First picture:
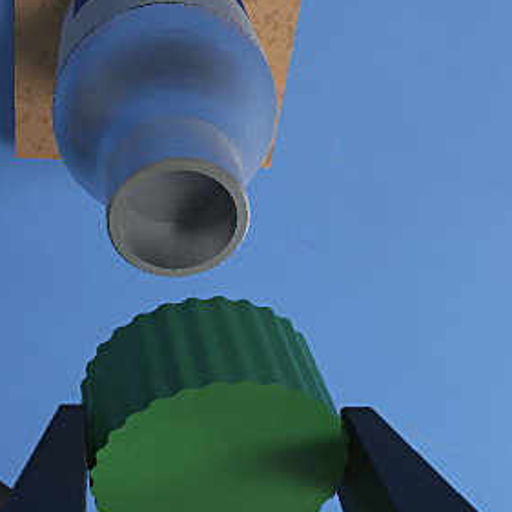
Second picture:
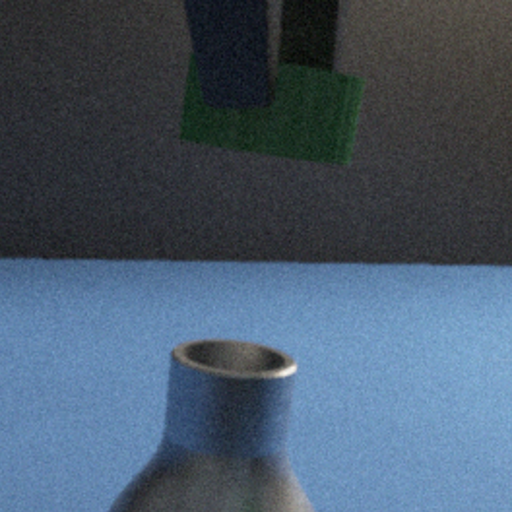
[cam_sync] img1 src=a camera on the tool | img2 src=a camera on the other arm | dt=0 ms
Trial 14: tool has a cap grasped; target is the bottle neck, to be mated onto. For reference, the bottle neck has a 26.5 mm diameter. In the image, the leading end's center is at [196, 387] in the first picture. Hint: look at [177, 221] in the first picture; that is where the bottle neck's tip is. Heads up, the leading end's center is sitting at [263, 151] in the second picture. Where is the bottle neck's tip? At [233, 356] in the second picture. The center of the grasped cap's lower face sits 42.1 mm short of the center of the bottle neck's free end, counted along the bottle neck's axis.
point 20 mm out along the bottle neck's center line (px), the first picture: [186, 286]
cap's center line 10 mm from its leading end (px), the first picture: [210, 439]
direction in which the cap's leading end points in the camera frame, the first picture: [-0.05, -0.58, 0.82]
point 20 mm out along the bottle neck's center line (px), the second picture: [244, 261]
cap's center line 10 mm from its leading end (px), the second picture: [272, 98]
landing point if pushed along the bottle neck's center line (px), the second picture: [241, 358]
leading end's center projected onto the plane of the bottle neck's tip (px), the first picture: [175, 229]

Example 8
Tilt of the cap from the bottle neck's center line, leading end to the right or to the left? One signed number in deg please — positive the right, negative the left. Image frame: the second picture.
-3

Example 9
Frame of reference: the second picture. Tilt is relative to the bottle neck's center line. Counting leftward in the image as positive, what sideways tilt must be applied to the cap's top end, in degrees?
3°

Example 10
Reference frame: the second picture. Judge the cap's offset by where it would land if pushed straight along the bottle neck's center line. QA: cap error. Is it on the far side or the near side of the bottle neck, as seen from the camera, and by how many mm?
Near side, 0.9 mm

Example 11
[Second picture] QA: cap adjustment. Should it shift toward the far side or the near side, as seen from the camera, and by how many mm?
Far side, 0.9 mm

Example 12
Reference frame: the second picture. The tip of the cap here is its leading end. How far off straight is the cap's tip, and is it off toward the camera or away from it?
5°, toward the camera

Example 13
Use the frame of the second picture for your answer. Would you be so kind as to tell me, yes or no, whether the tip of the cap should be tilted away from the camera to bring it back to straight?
Yes

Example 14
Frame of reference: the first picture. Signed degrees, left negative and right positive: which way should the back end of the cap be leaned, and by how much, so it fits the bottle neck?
-5°
